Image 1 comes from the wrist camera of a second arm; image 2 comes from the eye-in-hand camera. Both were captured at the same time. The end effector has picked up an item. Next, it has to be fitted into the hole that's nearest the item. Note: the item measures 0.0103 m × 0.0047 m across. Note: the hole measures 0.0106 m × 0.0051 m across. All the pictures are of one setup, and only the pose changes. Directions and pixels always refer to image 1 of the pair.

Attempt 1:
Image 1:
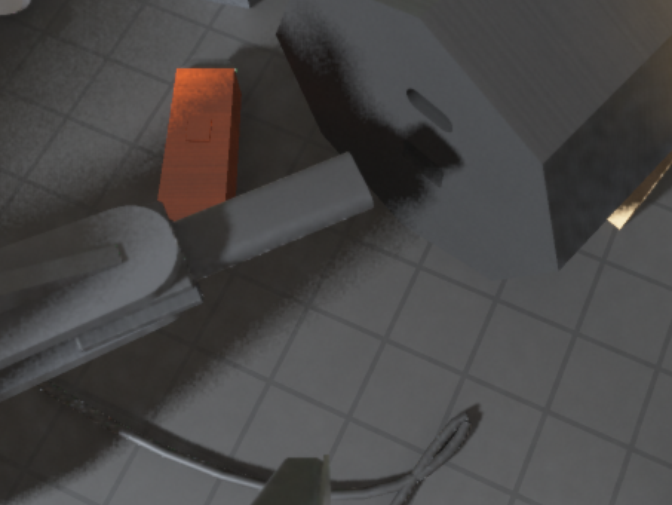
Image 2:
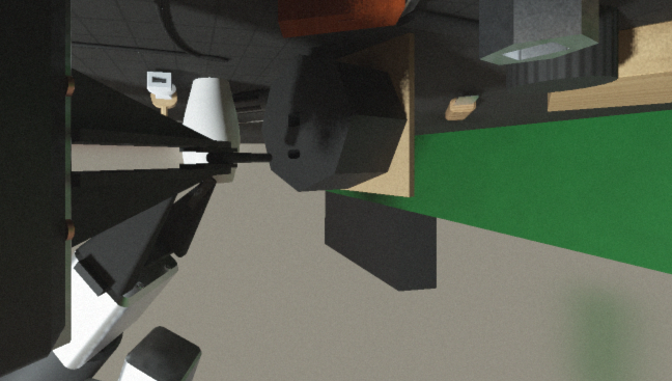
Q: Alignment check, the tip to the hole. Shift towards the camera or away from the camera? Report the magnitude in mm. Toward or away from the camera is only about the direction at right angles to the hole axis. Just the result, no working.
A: Away, 2.5 mm
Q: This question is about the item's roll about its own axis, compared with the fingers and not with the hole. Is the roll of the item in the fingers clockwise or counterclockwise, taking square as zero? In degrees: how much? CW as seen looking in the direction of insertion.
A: 0.0 degrees
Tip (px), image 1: (360, 179)
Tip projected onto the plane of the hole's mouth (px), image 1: (436, 108)
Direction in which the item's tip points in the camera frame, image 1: [0.91, -0.39, 0.14]

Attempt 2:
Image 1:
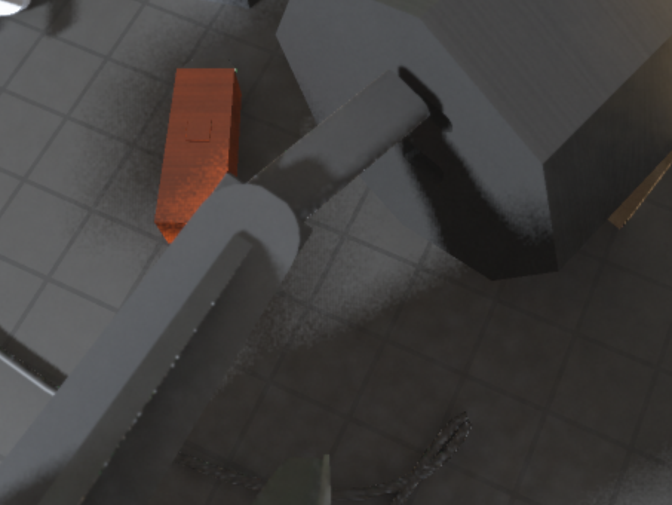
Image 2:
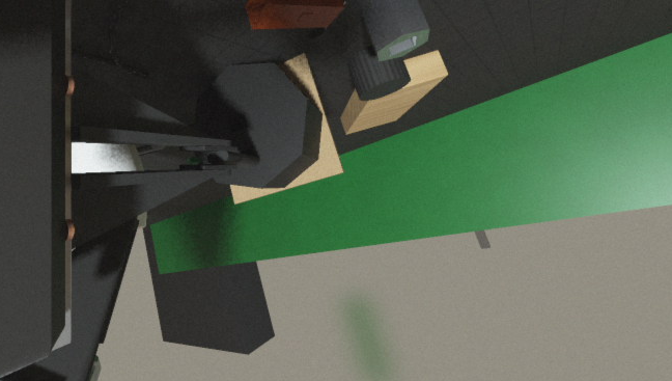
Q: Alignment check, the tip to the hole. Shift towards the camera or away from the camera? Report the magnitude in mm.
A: Away, 3.8 mm
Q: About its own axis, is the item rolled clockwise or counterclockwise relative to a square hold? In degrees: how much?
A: Counterclockwise, 11.0 degrees
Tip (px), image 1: (406, 94)
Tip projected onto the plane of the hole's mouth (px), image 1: (419, 83)
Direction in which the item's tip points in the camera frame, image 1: [0.72, -0.65, 0.25]

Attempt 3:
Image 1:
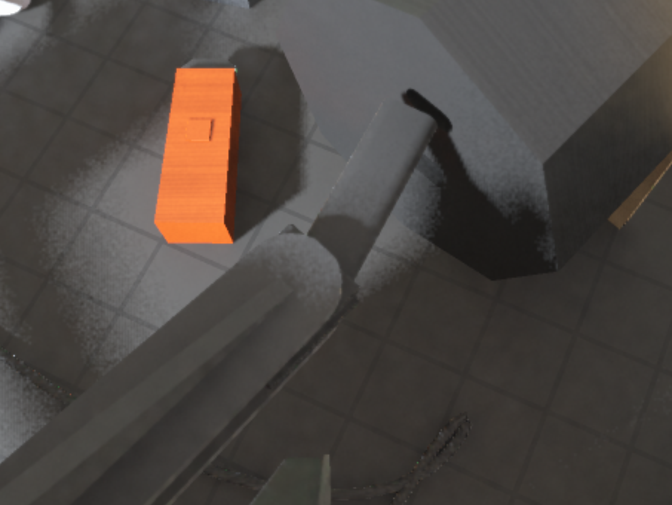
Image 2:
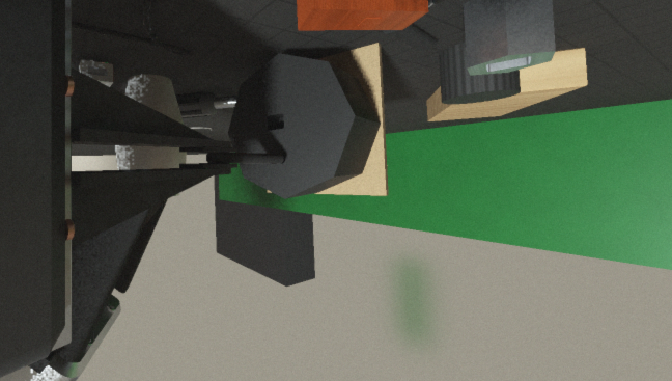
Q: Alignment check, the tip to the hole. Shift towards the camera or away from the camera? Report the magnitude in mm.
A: Towards, 0.8 mm
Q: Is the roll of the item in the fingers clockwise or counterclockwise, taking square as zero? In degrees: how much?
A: Counterclockwise, 0.1 degrees
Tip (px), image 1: (410, 114)
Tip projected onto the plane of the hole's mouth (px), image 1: (421, 104)
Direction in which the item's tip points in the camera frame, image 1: [0.45, -0.85, 0.28]
